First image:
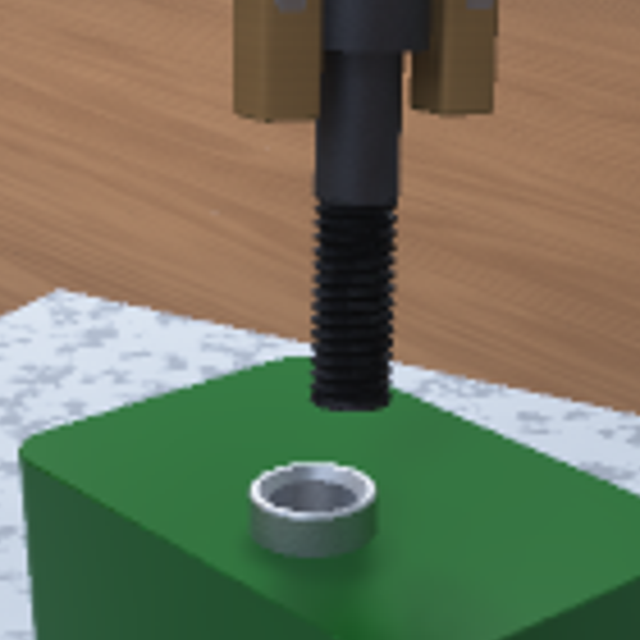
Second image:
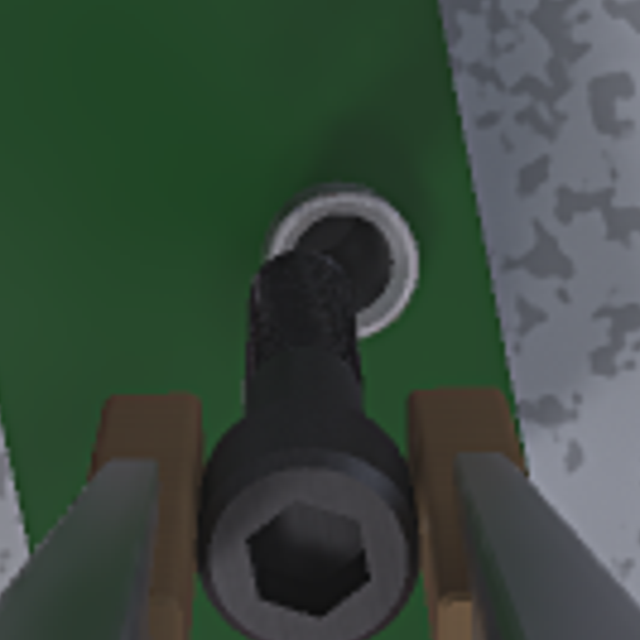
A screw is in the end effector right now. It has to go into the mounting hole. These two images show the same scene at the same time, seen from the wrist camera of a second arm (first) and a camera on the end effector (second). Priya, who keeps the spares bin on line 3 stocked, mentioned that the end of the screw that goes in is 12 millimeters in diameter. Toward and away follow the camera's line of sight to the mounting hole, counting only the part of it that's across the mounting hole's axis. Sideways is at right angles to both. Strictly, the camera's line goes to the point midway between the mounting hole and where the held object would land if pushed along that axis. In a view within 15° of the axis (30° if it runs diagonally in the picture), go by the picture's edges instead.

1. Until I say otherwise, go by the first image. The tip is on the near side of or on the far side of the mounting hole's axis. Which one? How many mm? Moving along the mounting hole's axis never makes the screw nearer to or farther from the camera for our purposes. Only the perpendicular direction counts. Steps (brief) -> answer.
The first image: tip at (350, 402), mounting hole at (312, 488)
The second image: tip at (300, 297), mounting hole at (343, 267)
Let g be the gap along the axis, d the offset away from the first image's camera, and s the offset to the right in the first image
s ≈ 5.4 mm
In the first image it looks 12.1 mm out along the axis: 0.9 g + 0.43 d = 12.1
In the second image it looks -5.9 mm across the axis (right is positive): -0.85 d - 0.53 s = -5.9
Solving: g = 11.7 mm, d = 3.6 mm
Answer: Far side, 3.6 mm
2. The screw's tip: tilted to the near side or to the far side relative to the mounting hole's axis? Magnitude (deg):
Near side, 8°
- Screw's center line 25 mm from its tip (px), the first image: (355, 225)
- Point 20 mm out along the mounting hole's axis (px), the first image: (311, 357)
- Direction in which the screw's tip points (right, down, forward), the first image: [-0.05, 0.94, 0.34]
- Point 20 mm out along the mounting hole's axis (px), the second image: (368, 310)
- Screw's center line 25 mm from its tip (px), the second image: (303, 386)
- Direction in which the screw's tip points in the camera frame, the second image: [0.04, -0.21, 0.98]
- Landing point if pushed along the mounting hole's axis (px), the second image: (289, 272)
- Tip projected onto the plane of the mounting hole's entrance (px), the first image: (350, 478)
